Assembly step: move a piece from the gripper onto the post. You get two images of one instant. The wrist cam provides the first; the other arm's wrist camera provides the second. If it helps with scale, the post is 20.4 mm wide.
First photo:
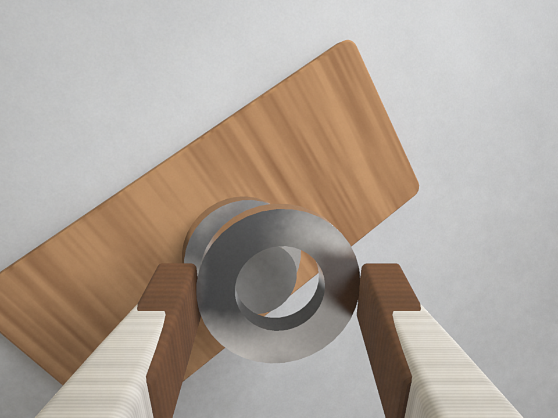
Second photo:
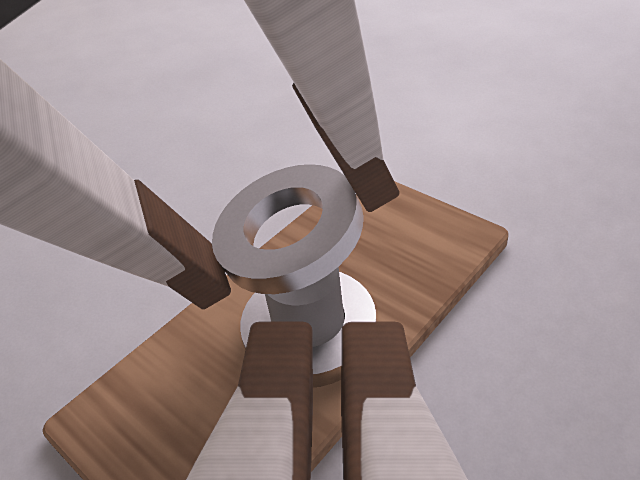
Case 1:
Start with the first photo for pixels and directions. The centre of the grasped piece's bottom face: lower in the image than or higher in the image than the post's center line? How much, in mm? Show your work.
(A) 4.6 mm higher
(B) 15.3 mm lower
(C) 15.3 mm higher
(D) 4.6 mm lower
Leading end at [277, 278], post at [262, 279]
Gap along the axis ≈ 10.7 mm
Pushed straight on, it lands at [263, 263]
Its miss has a component of 15.7 px up in the image
Scale that way ≈ 3.41 px/mm
Offset = 15.7 / 3.41 = 4.6 mm
=> A
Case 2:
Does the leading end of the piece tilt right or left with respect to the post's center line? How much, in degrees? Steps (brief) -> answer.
Leading end at [277, 278]
10 mm back along its center line: [282, 296]
If it were straight, that would be at [292, 295]
The difference has a component of 9.8 px left
At about 4.22 px/mm, that's 9.8 / 4.22 = 2.3 mm
Its back end leans asin(2.3 / 10) = 13° that way, so its leading end points right
=> right, 13 deg
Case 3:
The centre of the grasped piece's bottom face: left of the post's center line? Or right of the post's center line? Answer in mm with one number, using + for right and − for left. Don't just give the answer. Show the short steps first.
Leading end at [277, 278], post at [262, 279]
Gap along the axis ≈ 10.7 mm
Pushed straight on, it lands at [263, 263]
Its miss has a component of 0.9 px right
Scale that way ≈ 3.5 px/mm
Offset = 0.9 / 3.5 = 0.3 mm
=> 0.3
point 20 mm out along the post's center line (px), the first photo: [290, 313]
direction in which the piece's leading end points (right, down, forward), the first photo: [-0.13, -0.21, 0.97]
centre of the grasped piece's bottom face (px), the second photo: [291, 234]
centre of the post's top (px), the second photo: [300, 275]
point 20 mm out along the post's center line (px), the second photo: [290, 218]
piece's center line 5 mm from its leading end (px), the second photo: [284, 220]
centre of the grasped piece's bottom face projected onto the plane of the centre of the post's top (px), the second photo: [296, 263]
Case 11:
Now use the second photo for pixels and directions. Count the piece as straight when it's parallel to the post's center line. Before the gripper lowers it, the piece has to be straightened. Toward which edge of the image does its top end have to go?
Right
